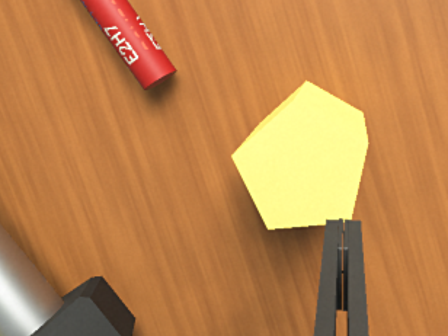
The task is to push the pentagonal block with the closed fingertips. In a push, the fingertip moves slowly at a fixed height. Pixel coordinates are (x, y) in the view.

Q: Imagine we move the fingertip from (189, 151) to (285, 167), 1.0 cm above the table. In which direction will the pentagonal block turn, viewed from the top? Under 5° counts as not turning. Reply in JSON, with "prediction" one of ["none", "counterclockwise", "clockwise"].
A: {"prediction": "counterclockwise"}
